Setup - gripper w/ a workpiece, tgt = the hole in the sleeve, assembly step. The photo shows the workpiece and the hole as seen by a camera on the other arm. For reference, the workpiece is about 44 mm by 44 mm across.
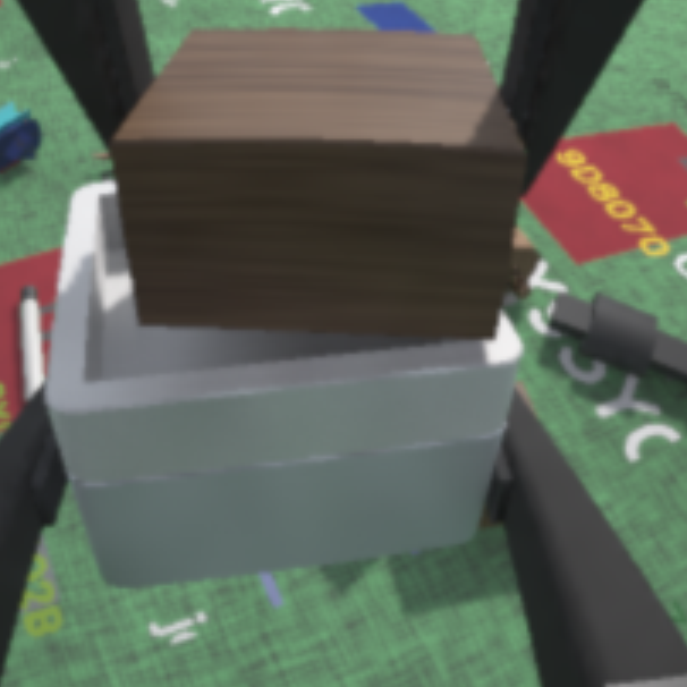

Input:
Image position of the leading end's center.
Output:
(325, 241)

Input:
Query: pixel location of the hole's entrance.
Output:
(262, 252)

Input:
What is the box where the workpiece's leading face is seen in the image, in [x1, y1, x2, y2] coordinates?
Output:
[143, 173, 491, 341]

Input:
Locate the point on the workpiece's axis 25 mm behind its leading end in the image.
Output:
(325, 75)

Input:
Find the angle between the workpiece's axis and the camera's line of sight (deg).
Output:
58.9°

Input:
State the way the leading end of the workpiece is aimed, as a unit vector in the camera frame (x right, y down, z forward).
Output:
[0.03, 0.73, 0.68]

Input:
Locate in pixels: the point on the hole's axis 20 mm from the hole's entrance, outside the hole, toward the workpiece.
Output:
(258, 123)

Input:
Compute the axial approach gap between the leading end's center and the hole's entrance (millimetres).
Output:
1.4 mm

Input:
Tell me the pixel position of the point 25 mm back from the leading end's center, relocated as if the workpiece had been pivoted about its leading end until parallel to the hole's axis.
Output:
(328, 75)

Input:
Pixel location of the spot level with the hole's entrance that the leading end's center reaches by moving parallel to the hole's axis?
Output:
(324, 249)

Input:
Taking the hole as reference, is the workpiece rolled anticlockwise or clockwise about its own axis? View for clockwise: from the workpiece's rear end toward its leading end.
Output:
Clockwise

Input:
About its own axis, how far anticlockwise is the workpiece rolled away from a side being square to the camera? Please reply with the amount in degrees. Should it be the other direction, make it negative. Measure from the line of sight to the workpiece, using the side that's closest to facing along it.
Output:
-2.8

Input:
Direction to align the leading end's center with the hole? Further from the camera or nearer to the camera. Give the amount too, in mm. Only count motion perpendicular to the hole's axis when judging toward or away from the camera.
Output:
Nearer, 0.9 mm

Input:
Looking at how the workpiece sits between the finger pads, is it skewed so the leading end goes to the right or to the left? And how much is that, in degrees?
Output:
Right, 0.9°

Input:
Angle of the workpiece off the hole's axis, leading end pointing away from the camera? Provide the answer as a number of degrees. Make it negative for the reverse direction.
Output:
0.6

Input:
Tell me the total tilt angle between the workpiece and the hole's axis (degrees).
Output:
1.0°
